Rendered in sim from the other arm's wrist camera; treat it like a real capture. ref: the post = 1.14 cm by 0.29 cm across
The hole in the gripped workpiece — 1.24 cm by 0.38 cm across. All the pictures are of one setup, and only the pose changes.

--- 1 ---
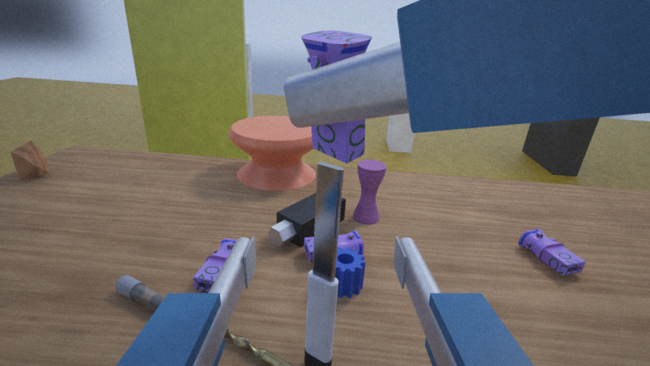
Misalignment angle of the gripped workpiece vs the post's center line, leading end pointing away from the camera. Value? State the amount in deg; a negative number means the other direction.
+8

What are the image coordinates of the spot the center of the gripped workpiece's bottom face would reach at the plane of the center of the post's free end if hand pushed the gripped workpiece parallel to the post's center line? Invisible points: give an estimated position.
(336, 165)

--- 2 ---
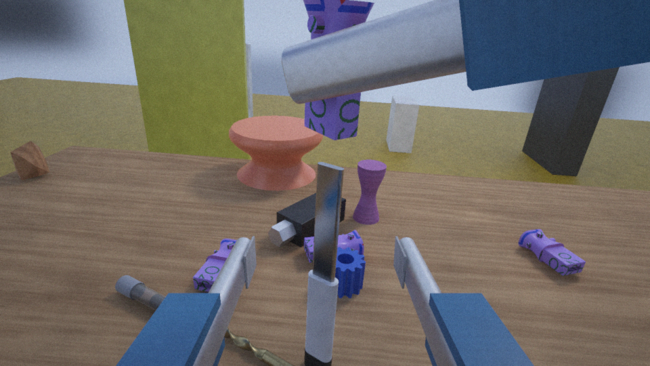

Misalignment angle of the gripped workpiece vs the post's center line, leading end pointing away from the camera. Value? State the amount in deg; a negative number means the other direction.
0

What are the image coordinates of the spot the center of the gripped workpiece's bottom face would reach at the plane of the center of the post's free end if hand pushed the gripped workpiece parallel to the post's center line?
(327, 170)

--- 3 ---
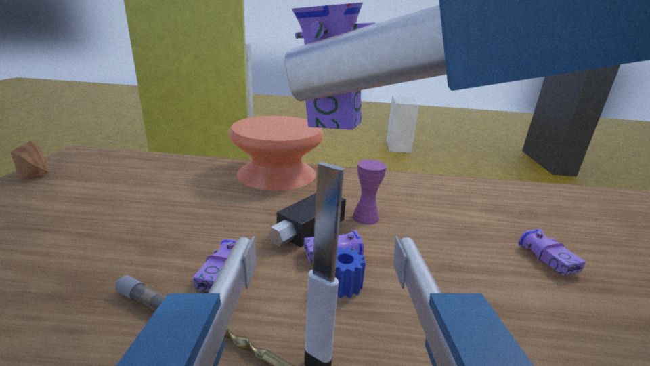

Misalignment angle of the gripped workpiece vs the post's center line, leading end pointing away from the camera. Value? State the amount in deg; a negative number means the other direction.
+2

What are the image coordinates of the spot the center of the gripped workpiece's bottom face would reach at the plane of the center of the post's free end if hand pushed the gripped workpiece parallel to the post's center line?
(332, 160)

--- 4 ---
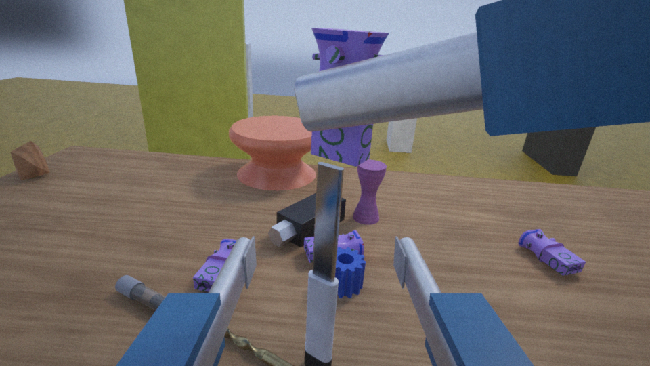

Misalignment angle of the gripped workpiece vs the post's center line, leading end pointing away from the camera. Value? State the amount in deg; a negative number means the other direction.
0

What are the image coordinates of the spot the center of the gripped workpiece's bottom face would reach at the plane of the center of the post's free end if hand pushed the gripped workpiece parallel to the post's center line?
(338, 175)

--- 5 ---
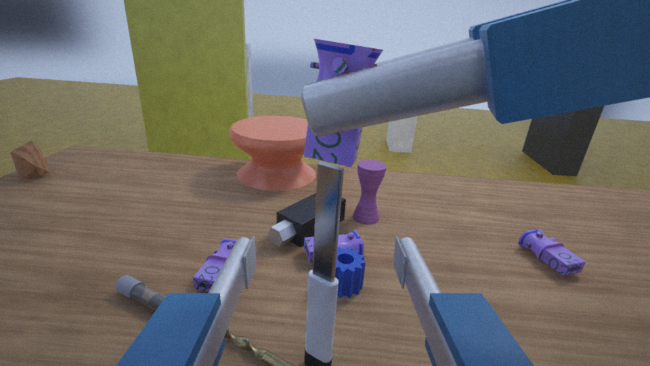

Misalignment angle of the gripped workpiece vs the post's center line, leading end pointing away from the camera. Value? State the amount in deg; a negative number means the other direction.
-3

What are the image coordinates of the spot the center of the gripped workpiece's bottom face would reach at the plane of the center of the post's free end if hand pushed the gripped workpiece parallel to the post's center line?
(329, 165)

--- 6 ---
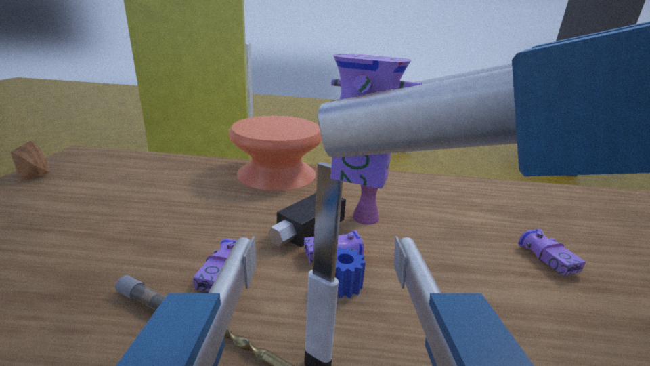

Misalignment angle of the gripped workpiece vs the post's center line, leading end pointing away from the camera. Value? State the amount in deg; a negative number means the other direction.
0

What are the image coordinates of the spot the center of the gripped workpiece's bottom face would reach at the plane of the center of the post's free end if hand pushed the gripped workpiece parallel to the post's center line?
(359, 179)

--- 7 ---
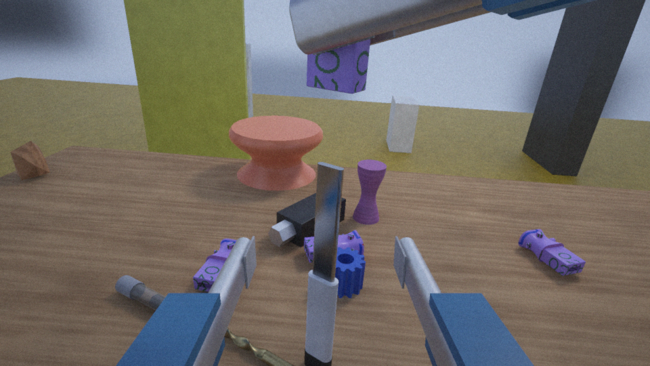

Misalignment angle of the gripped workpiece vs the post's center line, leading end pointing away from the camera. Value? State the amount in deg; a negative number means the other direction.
0

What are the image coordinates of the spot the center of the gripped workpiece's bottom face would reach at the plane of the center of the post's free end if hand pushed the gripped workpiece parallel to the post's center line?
(330, 165)
